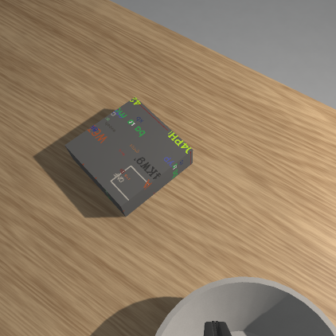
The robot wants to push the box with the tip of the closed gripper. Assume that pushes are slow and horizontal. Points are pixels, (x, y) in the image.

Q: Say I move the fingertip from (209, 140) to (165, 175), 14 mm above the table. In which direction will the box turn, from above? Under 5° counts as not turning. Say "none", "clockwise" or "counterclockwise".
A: clockwise
